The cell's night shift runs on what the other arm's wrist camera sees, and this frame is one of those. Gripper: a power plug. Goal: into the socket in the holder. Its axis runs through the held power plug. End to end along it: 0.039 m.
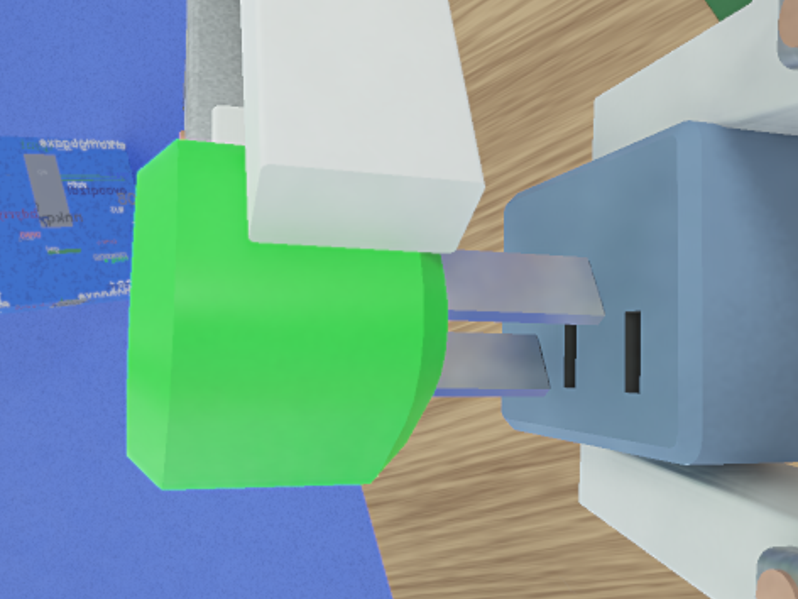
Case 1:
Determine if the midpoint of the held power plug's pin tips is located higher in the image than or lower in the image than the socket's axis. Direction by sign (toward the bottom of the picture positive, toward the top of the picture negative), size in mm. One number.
-2.0

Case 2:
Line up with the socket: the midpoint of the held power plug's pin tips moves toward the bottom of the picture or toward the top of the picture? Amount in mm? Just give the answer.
Down, 2.0 mm

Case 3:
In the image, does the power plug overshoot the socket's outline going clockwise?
No.

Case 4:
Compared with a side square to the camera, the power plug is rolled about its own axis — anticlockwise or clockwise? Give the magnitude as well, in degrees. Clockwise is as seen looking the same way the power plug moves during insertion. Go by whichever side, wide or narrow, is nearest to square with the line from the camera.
Anticlockwise, 34°

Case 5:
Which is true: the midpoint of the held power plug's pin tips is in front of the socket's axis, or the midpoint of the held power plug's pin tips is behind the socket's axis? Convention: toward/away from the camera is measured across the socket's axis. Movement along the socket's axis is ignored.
In front

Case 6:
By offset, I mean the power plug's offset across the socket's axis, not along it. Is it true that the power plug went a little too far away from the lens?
No
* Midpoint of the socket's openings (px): [599, 352]
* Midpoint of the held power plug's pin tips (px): [568, 330]
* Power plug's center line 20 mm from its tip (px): [360, 323]
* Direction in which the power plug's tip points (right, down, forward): [0.95, 0.04, 0.32]
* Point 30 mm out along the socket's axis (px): [296, 345]
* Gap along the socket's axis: 5.0 mm
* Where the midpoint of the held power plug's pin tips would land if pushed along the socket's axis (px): [616, 331]
